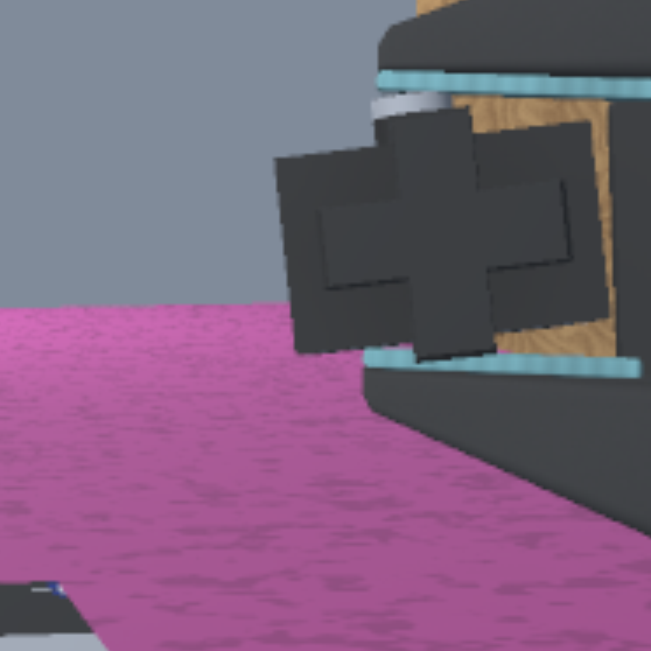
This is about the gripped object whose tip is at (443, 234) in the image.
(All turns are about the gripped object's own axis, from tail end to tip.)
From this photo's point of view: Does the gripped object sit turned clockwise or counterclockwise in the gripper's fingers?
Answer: Counterclockwise
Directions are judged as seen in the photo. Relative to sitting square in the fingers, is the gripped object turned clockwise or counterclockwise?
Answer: Counterclockwise
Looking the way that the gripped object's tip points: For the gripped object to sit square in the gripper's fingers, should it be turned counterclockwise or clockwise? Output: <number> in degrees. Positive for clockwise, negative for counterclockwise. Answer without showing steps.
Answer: -9
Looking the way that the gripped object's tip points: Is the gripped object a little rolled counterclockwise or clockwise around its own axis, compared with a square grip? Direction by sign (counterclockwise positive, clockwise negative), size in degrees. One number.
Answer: -9
